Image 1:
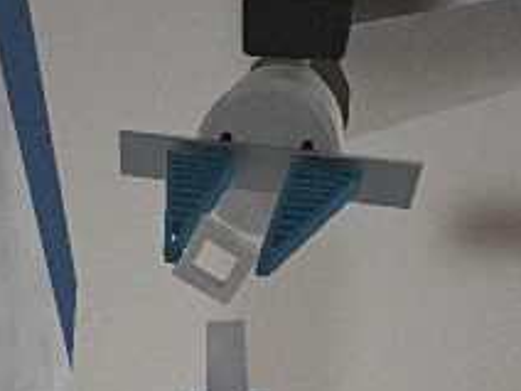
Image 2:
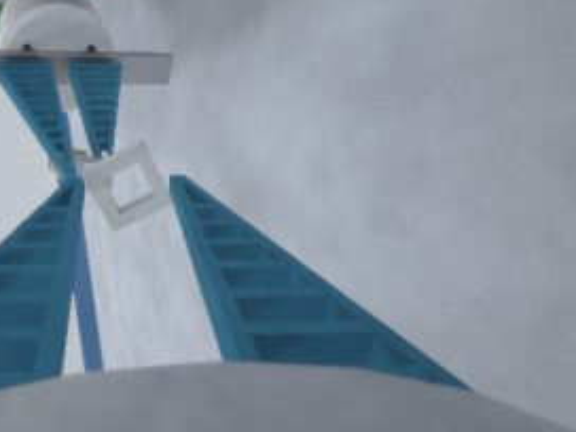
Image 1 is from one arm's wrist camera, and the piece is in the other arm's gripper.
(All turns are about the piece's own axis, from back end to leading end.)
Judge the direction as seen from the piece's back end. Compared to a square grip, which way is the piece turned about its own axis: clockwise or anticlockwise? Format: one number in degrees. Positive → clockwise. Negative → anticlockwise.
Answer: -26.4
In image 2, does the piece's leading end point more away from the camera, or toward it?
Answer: away
